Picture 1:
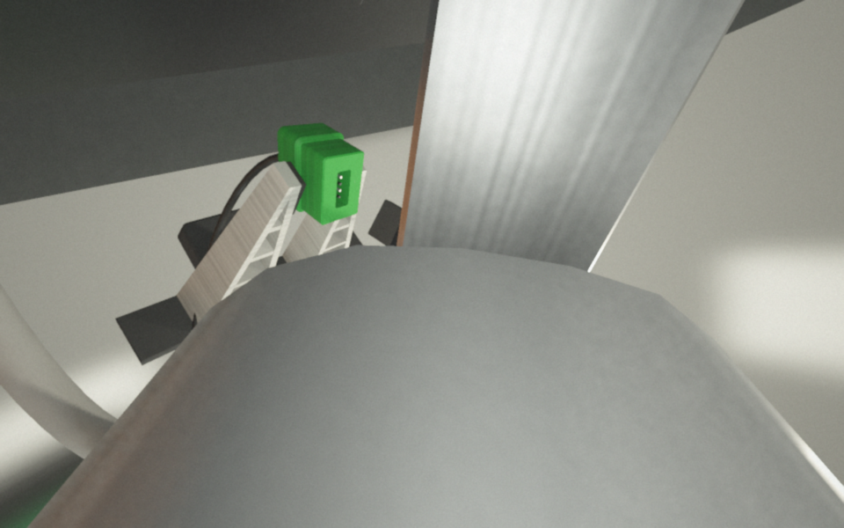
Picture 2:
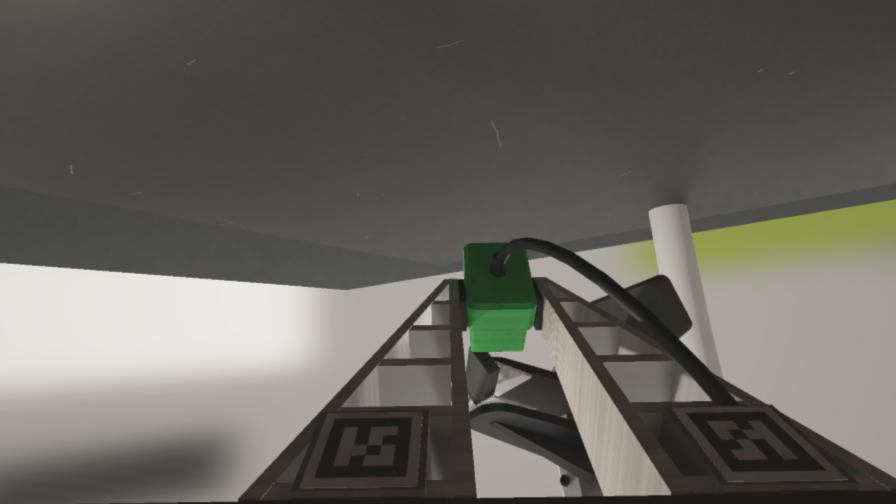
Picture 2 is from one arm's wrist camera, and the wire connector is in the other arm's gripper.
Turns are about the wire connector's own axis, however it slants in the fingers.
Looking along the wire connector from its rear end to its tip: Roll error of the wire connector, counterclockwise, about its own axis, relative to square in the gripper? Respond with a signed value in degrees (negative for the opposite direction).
-29.6
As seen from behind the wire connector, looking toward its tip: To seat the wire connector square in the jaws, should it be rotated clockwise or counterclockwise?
Counterclockwise
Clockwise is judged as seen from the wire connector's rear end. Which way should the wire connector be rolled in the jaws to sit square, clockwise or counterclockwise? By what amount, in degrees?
Counterclockwise, 29.6°
